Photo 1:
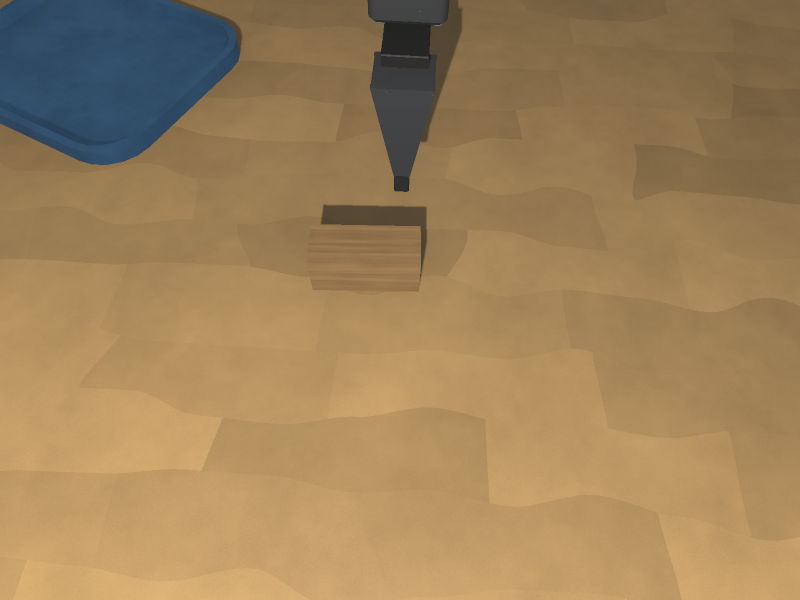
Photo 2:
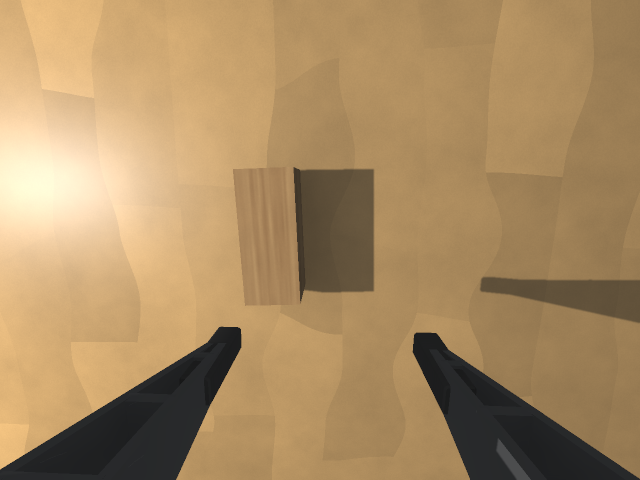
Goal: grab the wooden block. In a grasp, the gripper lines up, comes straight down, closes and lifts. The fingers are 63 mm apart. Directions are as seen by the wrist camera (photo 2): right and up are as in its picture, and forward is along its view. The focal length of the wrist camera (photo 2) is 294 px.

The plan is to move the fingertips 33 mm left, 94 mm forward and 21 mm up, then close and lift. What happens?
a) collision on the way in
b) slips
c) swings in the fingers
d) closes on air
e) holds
e
